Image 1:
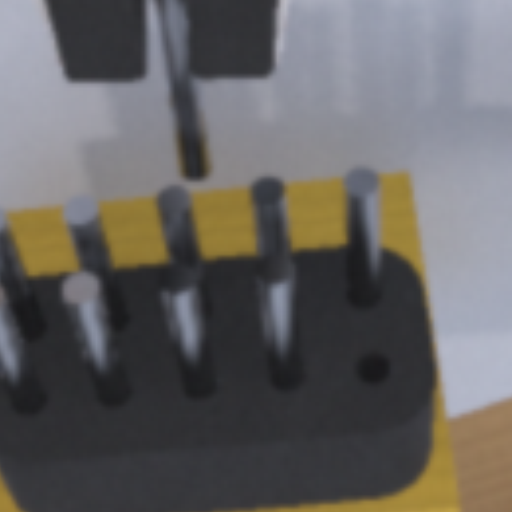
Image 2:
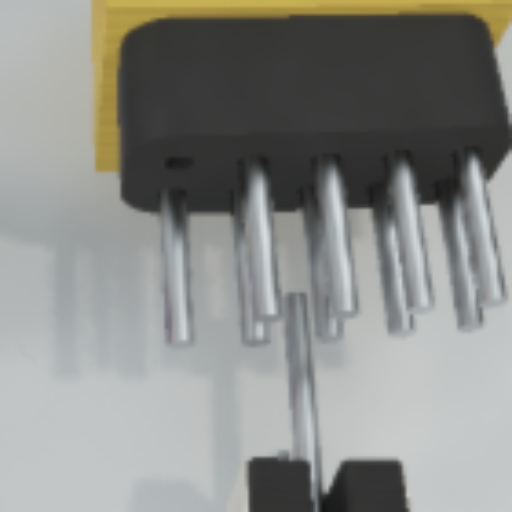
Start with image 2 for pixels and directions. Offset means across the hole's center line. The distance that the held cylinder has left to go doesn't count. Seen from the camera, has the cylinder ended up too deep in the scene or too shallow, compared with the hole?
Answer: Too deep
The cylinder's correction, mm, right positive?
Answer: -15.6 mm
